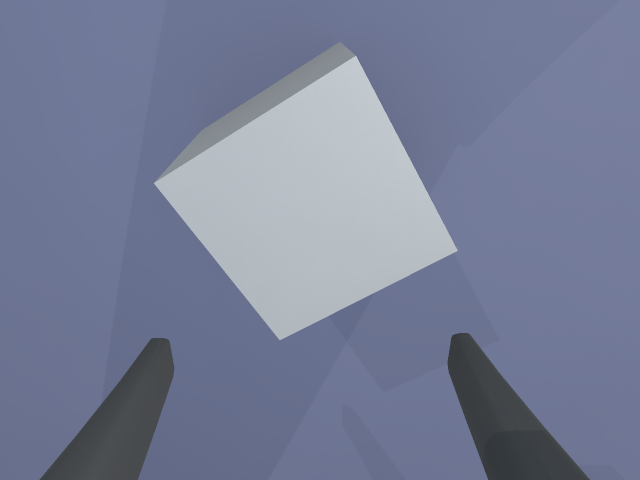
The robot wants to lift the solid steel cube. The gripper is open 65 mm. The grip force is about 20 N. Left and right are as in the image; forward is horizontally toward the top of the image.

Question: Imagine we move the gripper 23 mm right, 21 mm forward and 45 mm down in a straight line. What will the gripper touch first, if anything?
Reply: The solid steel cube
